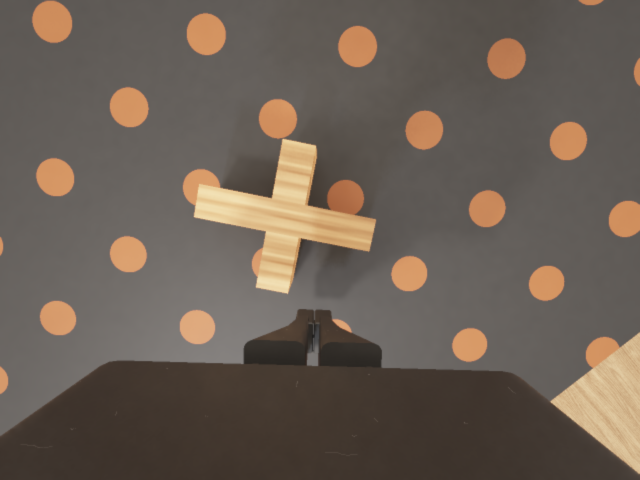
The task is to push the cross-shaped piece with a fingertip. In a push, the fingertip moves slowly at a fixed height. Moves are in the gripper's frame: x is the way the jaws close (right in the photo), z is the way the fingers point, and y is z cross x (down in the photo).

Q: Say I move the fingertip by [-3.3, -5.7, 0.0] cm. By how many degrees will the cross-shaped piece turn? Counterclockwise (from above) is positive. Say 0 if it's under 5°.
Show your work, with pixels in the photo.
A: The push goes from [313, 323] to [251, 213].
In the photo, it goes mostly up.
The center of mass is at [288, 217].
The push's line passes left of the center of mass.
Pushing up, left of the center of mass, turns it clockwise.
Answer: -50

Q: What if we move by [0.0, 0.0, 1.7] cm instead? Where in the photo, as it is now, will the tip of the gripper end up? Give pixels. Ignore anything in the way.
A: [314, 312]

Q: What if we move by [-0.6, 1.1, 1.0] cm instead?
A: [303, 334]
